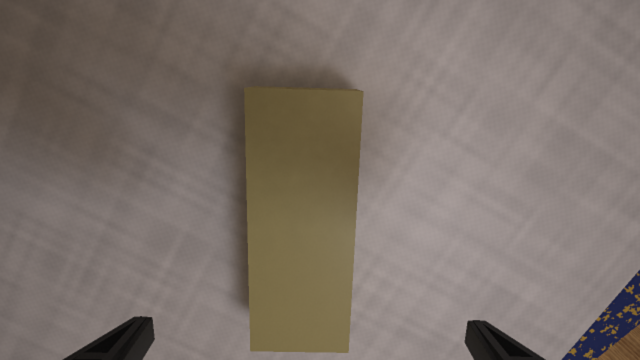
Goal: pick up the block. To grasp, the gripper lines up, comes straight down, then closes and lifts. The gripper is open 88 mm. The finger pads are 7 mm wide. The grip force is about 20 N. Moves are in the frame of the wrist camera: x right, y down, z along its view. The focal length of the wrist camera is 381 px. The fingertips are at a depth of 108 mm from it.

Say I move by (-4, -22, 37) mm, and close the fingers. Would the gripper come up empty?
Yes
